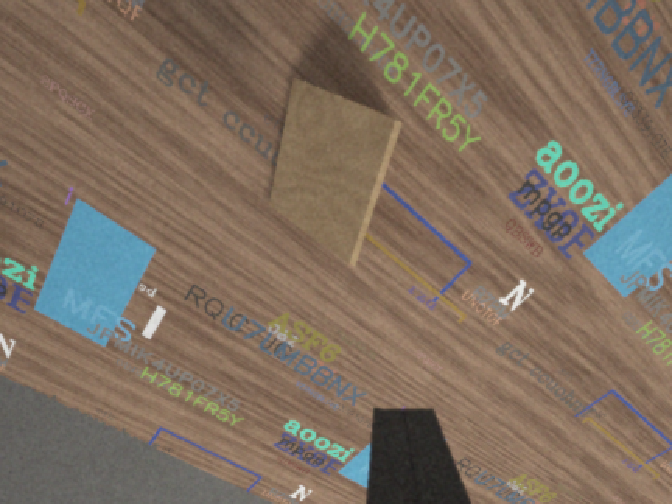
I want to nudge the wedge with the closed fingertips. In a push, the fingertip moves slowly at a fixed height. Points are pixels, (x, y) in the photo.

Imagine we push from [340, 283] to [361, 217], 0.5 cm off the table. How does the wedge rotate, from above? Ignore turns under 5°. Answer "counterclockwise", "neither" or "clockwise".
counterclockwise
